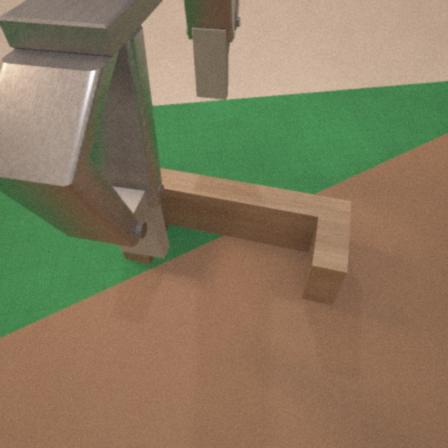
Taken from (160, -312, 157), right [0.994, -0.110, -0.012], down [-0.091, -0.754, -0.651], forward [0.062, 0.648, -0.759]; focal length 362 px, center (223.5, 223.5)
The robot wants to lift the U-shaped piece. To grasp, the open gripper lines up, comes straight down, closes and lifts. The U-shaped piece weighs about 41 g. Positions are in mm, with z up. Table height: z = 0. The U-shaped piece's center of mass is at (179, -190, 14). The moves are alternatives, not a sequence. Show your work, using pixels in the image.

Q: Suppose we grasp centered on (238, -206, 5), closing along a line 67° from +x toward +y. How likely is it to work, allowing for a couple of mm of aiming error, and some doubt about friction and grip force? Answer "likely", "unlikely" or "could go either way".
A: Open fingertips: (345, 338) and (359, 180)
Their height above the table: 5 mm
Way in: clear.
The fingers overlap it by 23 mm from their tips.
They meet a corner or a slope.
That's too steep for friction to hold.
Answer: unlikely

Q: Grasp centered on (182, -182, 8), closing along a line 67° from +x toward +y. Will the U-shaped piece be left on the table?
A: Open fingertips: (212, 300) and (262, 160)
Their height above the table: 8 mm
Way in: clear.
The fingers overlap it by 21 mm from their tips.
Width at the pads: 14 mm
Once gripped, the pads press on it head-on.
Weight: about 41 g
Center of mass: (237, 221), 7 mm horizontally from the middle of where it's gripped
The pads can hold that.
Answer: No.
